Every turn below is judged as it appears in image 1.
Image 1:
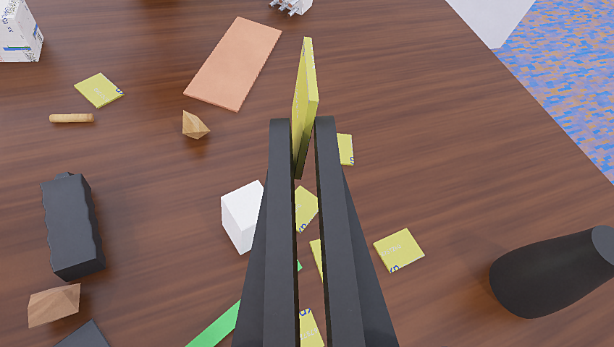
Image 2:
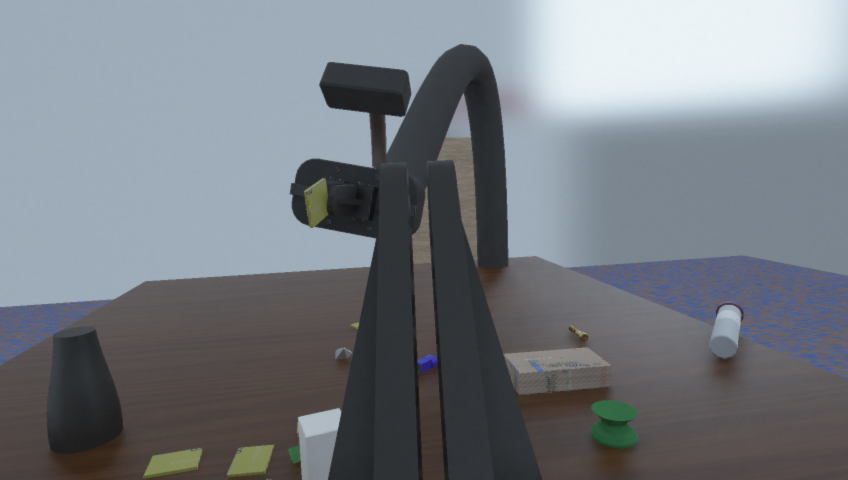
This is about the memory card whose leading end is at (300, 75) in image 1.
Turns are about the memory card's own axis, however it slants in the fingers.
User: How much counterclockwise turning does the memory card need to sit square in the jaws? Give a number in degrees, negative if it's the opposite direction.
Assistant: +12

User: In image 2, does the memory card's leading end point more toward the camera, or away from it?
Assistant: toward

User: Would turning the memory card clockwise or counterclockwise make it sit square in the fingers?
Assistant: counterclockwise

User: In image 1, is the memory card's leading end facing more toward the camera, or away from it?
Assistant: away
